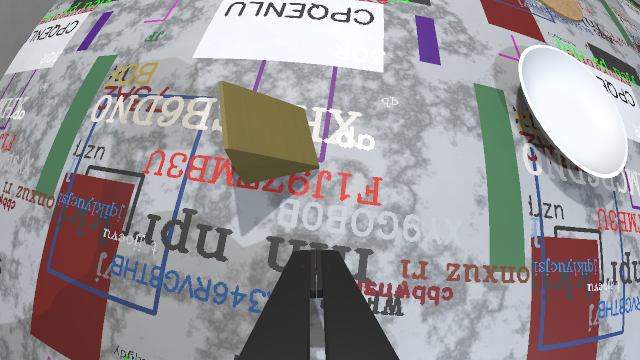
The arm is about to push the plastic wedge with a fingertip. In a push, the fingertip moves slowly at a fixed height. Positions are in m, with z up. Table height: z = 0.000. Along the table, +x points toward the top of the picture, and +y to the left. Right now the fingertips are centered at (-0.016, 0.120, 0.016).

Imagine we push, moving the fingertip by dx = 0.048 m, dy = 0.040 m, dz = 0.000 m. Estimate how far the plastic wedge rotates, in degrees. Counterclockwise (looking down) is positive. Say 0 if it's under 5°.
-24

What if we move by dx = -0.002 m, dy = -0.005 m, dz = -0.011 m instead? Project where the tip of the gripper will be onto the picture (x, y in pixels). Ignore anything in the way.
(326, 262)

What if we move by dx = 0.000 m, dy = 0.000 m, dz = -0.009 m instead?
(315, 256)

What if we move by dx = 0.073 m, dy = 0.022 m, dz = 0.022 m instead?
(269, 85)

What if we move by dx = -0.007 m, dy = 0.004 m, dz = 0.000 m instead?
(306, 269)

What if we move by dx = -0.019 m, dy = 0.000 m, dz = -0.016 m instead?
(315, 298)
